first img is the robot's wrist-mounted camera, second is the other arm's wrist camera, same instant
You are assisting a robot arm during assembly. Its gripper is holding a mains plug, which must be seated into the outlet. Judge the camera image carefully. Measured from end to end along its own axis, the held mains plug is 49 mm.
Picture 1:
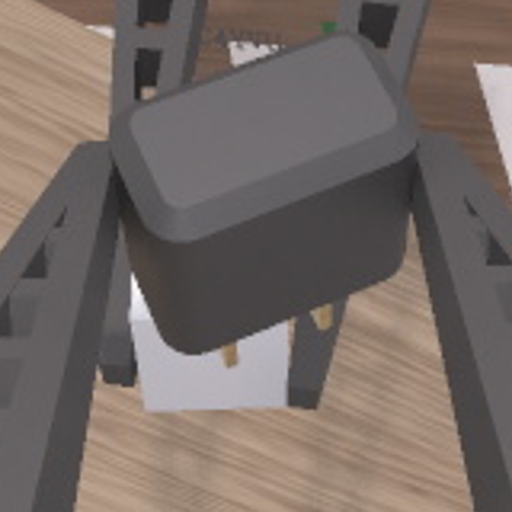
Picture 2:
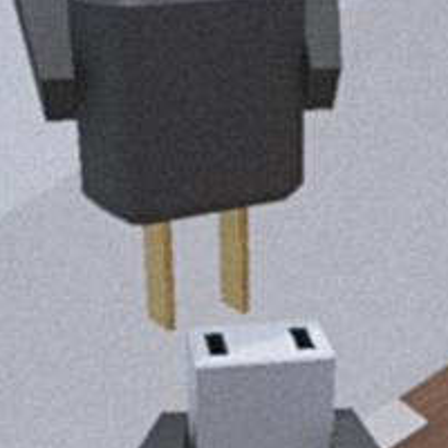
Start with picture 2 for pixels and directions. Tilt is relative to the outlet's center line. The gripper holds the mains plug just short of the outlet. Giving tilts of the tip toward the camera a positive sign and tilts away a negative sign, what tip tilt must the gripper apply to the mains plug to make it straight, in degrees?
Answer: -5°

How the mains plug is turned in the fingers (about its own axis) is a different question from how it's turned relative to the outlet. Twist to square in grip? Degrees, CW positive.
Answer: +22°

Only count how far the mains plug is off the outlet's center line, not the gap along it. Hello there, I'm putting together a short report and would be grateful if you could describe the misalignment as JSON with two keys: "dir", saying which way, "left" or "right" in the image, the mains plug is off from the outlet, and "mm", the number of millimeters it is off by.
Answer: {"dir": "left", "mm": 8.9}

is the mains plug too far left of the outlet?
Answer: yes

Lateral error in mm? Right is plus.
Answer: -8.9 mm

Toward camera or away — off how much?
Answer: 7.3 mm away from the camera.

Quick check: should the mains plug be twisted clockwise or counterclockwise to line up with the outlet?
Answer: clockwise
